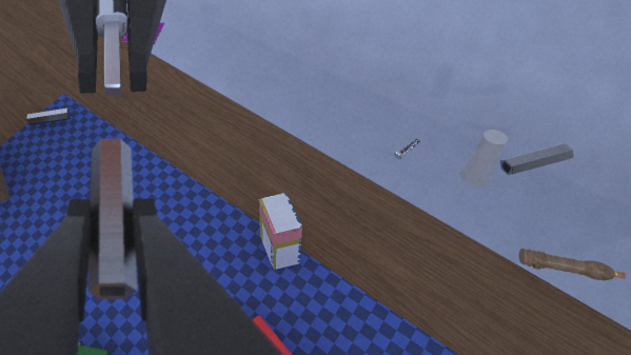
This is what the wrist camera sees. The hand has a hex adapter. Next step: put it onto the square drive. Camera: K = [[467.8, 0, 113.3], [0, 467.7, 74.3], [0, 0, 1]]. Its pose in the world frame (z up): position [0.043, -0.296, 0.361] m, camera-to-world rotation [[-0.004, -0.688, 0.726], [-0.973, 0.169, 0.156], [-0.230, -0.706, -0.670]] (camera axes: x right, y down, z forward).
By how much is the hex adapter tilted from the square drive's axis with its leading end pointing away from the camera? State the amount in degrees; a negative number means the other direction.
0
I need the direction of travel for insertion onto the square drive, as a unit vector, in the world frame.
[1.00, 0.00, 0.03]
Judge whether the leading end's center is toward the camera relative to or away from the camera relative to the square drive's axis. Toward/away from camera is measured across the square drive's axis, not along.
Toward
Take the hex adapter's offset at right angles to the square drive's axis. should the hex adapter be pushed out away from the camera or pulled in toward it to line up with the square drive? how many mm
pushed out away from the camera, 2.5 mm
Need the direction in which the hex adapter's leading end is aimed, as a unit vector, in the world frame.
[1.00, 0.00, 0.04]
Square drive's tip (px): (112, 91)
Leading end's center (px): (111, 148)
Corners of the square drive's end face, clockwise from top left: (105, 87), (119, 86), (119, 96), (106, 96)
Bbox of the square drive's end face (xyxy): [105, 86, 119, 96]
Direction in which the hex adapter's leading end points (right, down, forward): [-0.01, -0.71, 0.70]
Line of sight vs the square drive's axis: 47°
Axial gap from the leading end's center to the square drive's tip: 0.0278 m
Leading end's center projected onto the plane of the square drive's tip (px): (110, 87)
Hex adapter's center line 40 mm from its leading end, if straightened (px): (112, 270)
